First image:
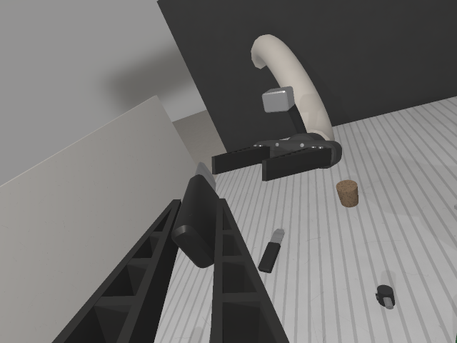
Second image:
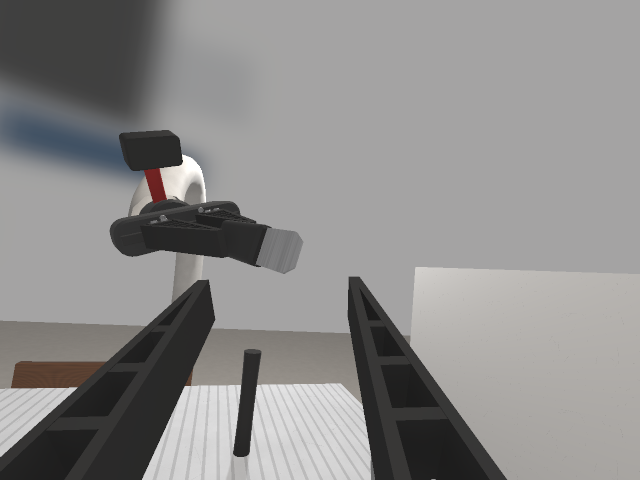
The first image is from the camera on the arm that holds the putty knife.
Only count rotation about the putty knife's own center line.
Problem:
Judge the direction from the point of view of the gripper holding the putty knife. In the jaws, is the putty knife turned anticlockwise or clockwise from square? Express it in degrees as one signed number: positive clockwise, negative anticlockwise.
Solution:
-32
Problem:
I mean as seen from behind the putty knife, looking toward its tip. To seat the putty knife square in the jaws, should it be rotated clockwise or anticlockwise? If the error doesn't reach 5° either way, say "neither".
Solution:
clockwise
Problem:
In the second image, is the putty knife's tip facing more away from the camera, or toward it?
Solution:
toward
